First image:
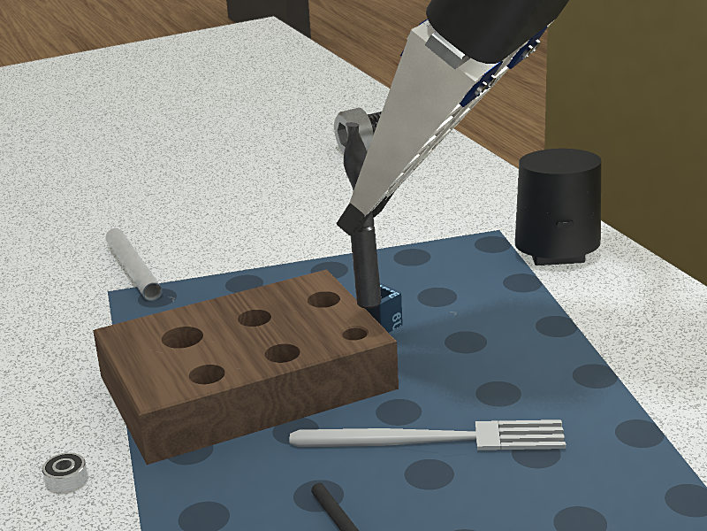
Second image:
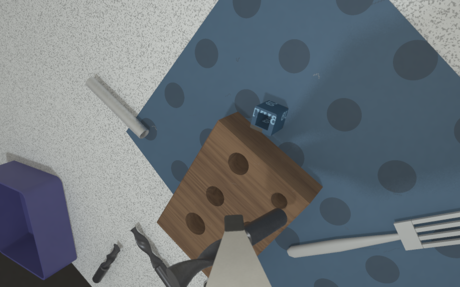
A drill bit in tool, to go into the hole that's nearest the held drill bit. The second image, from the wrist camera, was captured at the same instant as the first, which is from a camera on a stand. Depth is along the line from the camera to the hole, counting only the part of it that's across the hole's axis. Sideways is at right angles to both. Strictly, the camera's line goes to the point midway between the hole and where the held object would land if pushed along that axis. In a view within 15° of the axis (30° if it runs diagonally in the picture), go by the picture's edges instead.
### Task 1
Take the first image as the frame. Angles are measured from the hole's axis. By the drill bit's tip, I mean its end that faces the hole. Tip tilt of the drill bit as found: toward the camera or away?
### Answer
As found, the tip is tilted 10° toward the camera.
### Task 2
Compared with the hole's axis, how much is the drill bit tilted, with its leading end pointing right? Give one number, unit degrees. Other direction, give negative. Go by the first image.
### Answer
2
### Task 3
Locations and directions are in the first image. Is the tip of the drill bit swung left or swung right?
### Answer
It's swung right.
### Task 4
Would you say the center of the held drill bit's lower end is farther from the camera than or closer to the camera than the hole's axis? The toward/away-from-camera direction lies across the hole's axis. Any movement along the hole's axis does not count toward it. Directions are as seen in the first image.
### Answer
Closer
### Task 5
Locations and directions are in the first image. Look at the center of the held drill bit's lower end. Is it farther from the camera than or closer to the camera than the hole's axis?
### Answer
Closer
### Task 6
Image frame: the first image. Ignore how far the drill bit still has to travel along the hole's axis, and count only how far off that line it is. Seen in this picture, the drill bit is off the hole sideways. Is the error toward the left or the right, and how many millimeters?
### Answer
Toward the right, 7.6 mm
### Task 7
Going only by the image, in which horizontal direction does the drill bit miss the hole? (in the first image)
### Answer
Rightward
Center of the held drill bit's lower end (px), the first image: [369, 304]
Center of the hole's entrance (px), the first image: [354, 332]
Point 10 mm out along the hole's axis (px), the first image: [353, 314]
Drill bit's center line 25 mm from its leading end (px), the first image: [364, 252]
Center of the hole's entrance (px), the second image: [278, 201]
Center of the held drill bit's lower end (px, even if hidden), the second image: [280, 216]
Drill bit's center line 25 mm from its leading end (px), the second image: [255, 231]
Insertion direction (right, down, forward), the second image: [0.53, -0.30, 0.80]
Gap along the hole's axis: 16.9 mm
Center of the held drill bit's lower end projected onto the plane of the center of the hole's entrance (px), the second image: [290, 204]
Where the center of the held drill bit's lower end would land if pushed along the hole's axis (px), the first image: [371, 336]
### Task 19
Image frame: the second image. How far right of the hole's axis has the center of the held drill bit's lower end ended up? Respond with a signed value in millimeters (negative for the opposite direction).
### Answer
6.9
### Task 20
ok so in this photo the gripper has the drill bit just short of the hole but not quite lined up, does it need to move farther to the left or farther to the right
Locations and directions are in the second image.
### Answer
farther to the left
